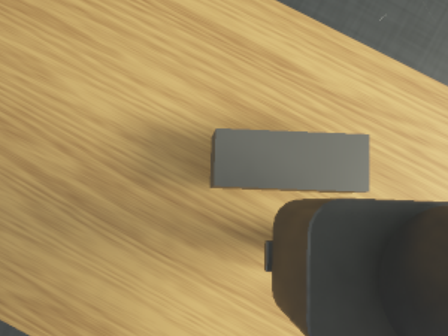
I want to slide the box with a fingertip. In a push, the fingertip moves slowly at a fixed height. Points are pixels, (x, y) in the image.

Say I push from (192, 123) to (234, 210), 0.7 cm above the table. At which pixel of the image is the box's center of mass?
(285, 162)

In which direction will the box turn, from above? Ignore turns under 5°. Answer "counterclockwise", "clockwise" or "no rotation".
counterclockwise
